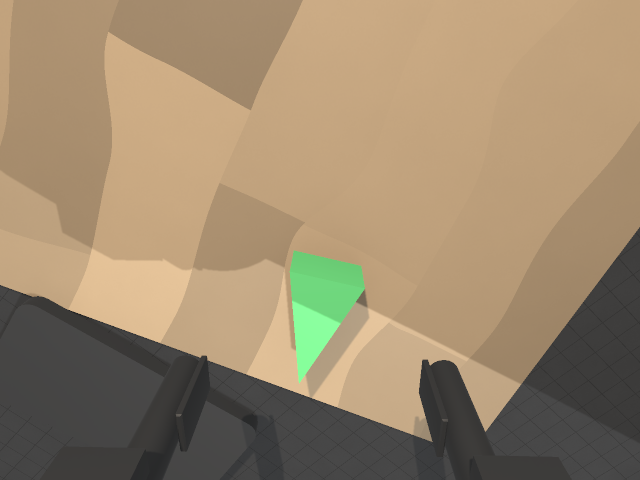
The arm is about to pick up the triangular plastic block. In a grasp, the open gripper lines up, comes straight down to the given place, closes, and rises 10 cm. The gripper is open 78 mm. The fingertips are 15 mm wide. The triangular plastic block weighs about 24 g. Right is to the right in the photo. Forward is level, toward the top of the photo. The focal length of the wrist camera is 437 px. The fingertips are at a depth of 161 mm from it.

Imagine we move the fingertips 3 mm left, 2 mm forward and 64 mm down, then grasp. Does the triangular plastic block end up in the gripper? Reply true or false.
true

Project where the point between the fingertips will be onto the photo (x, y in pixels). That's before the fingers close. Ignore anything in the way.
(313, 287)

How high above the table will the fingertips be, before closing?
7 mm

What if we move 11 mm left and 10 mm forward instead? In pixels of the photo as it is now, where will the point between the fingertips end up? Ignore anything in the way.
(282, 350)

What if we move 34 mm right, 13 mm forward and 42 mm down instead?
(393, 290)

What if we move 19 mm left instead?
(261, 373)

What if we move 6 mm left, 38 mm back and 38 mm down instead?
(305, 386)
